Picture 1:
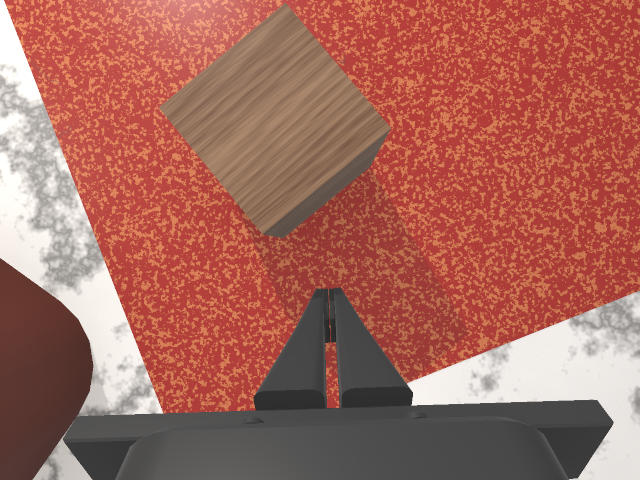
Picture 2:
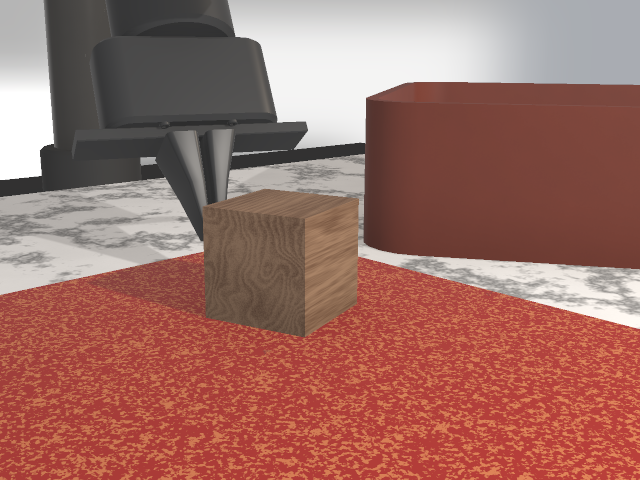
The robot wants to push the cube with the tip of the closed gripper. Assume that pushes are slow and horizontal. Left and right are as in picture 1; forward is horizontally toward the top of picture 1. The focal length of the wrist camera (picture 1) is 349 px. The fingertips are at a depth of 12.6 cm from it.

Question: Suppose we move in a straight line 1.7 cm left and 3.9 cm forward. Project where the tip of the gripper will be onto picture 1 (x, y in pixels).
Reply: (281, 191)

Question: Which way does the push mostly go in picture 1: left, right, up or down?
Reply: up

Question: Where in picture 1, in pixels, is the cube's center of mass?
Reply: (284, 142)

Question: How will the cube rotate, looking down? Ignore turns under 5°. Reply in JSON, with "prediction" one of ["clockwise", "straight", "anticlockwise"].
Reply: {"prediction": "clockwise"}
